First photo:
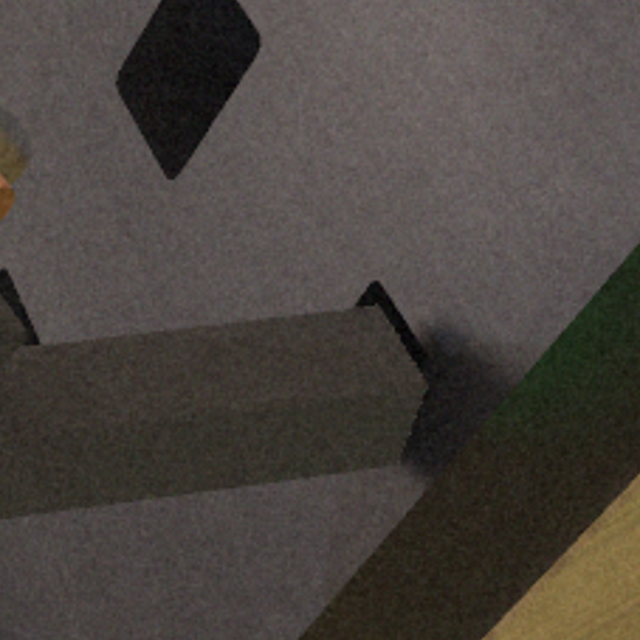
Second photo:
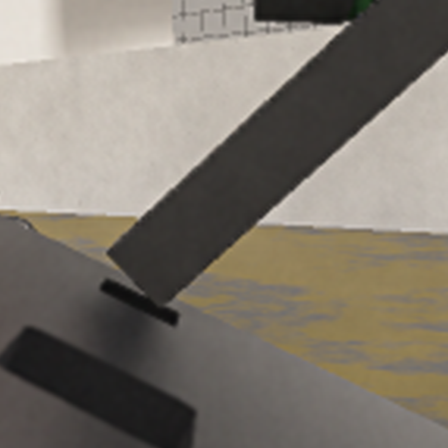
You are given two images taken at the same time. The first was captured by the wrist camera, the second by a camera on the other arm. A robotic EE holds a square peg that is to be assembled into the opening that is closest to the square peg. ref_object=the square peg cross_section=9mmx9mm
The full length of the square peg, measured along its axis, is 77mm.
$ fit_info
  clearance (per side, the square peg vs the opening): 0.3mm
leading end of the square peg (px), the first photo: (388,385)
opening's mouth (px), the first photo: (367,361)
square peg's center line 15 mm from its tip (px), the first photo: (198,409)
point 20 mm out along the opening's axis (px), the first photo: (155,324)
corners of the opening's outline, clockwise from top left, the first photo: (376,275), (430,360), (359,448), (309,363)
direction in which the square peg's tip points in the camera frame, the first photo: [0.97, -0.12, 0.19]
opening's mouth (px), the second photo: (139,301)
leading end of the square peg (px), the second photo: (136,275)
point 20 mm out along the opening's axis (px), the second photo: (216,142)
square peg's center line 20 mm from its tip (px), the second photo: (264,157)
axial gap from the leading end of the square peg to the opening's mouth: 2 mm
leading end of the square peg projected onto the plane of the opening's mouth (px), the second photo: (130,288)
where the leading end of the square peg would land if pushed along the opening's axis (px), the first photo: (406,388)
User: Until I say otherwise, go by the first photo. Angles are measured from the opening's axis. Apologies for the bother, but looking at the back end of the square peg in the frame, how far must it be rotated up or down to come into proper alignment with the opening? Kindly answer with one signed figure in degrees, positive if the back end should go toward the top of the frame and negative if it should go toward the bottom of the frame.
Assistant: +16°
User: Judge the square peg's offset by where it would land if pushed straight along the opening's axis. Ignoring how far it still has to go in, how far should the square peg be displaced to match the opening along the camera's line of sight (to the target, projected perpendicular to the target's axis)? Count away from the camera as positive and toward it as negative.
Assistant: +5 mm
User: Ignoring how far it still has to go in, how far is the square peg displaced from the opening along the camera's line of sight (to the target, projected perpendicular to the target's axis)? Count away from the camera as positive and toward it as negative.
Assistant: -5 mm
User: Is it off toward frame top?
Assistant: No
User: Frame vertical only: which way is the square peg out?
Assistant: Toward the bottom
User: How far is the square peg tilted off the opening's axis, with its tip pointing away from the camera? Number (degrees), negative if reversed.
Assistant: -14
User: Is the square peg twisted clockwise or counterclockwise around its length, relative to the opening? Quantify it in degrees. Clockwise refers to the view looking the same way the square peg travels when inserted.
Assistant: 0°
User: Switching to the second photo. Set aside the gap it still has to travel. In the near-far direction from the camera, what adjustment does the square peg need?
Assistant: Move it nearer the camera.
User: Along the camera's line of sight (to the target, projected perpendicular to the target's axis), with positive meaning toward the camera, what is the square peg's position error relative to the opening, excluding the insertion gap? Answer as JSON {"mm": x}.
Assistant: {"mm": -5}
